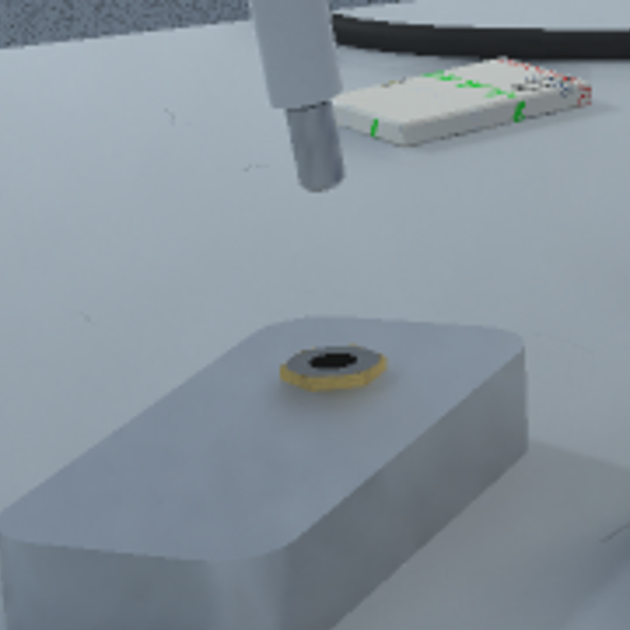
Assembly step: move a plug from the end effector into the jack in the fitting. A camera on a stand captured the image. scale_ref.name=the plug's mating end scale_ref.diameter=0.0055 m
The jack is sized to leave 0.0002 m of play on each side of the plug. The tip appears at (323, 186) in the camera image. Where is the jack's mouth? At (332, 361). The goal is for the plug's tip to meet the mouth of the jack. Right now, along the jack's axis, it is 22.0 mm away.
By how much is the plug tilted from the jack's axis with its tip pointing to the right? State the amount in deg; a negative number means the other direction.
7
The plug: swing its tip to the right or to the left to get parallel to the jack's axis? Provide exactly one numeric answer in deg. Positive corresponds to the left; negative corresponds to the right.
7
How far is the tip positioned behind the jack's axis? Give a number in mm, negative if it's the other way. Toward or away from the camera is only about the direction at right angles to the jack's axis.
-1.7
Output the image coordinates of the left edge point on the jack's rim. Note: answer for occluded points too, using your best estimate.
(308, 363)
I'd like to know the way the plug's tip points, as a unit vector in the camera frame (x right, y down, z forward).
[0.22, 0.87, 0.45]
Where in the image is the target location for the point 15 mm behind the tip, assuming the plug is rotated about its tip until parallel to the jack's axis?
(315, 58)
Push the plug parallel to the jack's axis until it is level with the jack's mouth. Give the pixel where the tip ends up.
(334, 365)
